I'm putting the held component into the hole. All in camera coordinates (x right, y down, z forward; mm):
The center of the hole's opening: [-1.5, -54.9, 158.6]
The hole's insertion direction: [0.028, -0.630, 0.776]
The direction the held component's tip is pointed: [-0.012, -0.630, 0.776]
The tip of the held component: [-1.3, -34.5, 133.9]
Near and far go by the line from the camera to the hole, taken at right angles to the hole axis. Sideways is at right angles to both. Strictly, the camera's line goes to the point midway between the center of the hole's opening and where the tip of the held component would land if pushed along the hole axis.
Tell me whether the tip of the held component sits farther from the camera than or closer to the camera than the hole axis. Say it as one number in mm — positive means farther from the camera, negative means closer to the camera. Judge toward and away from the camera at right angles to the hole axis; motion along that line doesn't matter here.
0
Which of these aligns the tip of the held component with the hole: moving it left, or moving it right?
Left
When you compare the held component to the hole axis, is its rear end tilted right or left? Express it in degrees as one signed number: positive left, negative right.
-2.3
